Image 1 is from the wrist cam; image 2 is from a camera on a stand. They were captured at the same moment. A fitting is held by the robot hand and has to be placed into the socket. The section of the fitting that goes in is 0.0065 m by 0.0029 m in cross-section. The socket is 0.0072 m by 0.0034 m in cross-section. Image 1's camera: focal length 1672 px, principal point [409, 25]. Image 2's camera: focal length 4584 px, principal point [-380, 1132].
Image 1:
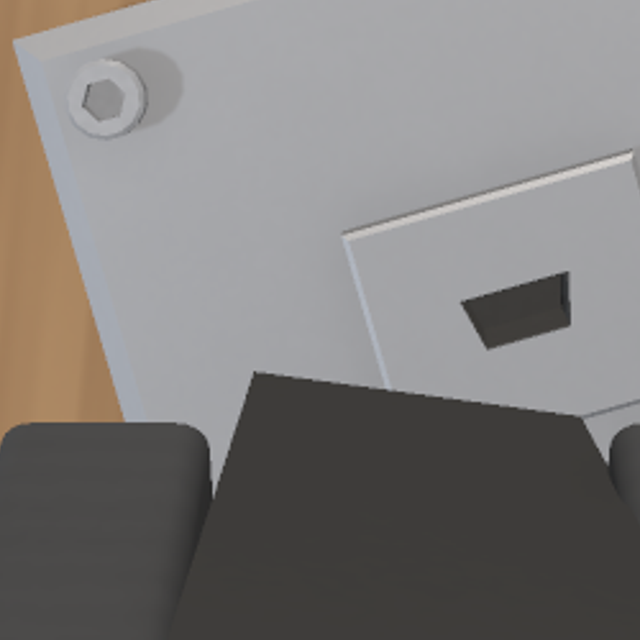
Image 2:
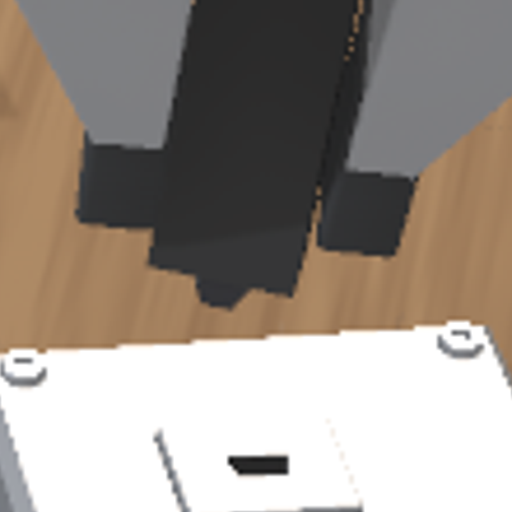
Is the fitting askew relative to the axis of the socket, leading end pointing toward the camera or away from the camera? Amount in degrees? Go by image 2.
Toward, 2 degrees
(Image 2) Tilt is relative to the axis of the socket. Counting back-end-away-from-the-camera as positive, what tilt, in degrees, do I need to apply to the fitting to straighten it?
-2 degrees
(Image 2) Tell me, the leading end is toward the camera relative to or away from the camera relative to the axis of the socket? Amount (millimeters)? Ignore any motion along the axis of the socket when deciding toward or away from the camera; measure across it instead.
Toward, 3.2 mm
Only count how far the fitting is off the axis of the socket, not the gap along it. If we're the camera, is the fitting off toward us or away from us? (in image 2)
toward us
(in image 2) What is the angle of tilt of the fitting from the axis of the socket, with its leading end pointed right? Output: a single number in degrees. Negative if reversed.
-1
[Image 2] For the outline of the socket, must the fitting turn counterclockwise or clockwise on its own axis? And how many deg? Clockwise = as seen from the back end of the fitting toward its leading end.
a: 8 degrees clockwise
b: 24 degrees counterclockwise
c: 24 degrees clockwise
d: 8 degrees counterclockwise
b
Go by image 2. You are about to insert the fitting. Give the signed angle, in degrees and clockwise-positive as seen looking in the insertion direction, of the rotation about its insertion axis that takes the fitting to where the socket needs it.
-24°
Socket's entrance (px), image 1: [521, 312]
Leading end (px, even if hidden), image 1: [401, 458]
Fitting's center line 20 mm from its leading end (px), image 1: [412, 588]
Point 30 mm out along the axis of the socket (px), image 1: [565, 442]
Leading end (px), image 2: [218, 302]
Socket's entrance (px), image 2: [259, 465]
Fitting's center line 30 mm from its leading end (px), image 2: [265, 64]
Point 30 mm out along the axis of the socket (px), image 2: [300, 248]
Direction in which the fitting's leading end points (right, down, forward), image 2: [-0.07, 0.69, 0.72]
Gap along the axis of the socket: 23.6 mm
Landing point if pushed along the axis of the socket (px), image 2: [188, 472]
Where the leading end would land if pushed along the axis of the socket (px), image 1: [402, 352]
